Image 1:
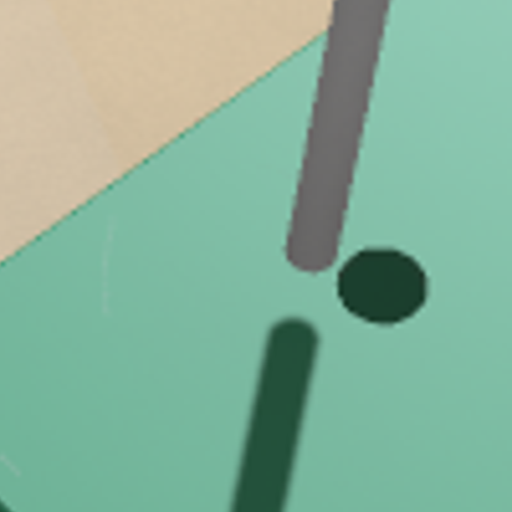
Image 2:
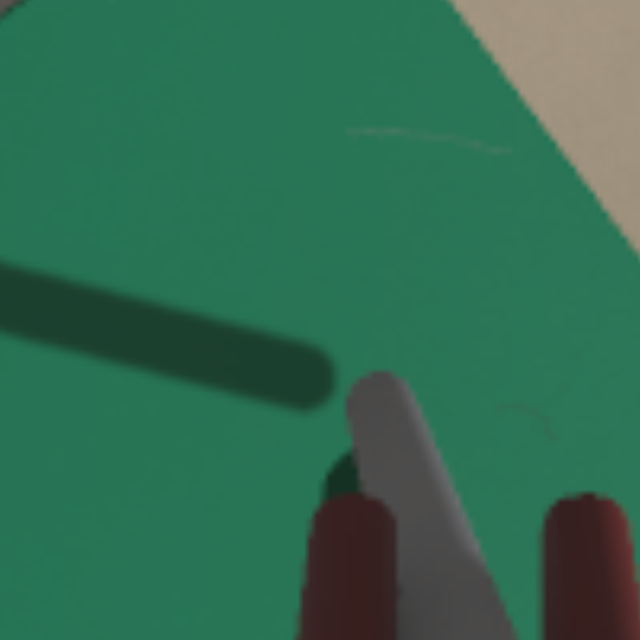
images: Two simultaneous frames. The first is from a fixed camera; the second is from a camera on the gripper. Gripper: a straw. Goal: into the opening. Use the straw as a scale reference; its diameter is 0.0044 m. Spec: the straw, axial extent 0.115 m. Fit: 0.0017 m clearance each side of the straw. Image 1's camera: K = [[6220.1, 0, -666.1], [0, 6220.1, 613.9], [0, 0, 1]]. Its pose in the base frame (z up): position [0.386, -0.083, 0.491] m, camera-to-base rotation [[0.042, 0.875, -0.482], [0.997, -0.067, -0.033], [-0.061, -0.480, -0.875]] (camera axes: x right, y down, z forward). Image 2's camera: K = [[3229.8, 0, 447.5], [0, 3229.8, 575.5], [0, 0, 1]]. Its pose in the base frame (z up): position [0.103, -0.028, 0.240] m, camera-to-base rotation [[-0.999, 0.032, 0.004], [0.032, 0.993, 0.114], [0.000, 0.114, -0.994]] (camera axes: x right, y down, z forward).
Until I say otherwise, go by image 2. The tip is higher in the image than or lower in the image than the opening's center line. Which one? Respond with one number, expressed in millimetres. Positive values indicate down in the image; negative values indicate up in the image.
-6.5

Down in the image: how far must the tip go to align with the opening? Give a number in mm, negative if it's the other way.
6.5

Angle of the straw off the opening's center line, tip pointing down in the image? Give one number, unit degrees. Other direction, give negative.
-3

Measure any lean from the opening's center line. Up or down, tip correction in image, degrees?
Down 3°

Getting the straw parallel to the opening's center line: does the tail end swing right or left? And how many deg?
Left, 3°
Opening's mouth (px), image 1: (382, 285)
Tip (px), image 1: (311, 251)
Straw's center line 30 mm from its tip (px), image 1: (354, 37)
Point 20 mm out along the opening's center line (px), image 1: (403, 158)
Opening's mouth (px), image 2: (380, 501)
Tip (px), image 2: (380, 406)
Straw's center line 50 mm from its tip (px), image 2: (416, 520)
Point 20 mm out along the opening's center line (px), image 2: (373, 532)
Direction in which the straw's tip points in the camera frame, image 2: [-0.05, -0.16, 0.99]
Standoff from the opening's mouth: 5.8 mm
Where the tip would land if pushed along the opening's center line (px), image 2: (382, 401)
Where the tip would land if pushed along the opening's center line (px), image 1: (305, 287)
